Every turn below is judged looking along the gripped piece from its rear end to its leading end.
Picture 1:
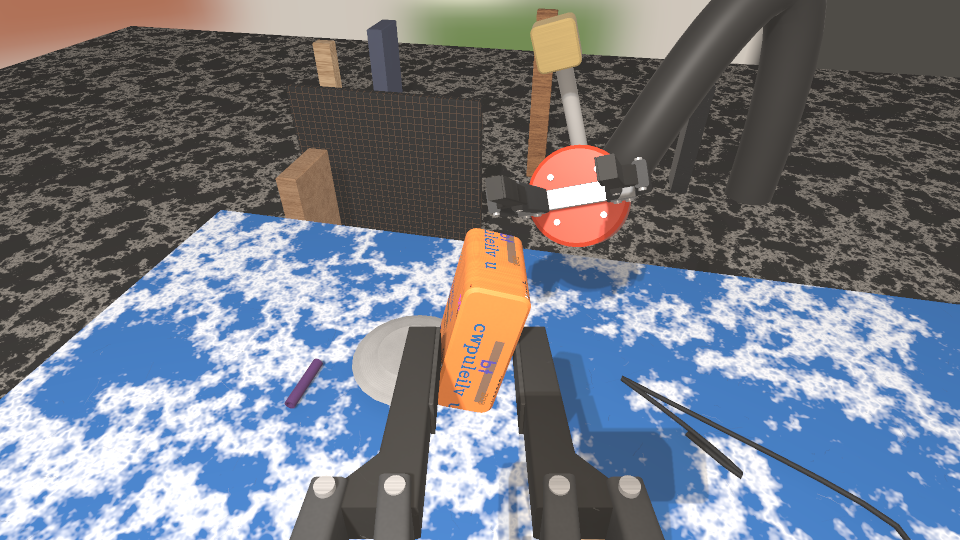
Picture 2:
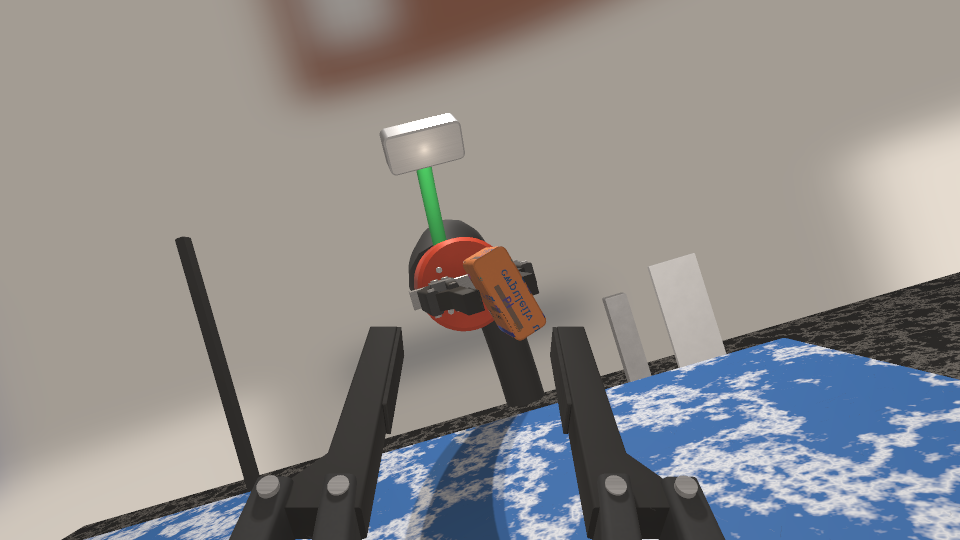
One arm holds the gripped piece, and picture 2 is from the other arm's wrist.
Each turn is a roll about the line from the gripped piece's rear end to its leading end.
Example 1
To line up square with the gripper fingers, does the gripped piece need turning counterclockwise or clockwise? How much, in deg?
counterclockwise, 15°

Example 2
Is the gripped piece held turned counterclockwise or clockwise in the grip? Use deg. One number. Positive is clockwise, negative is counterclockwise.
15
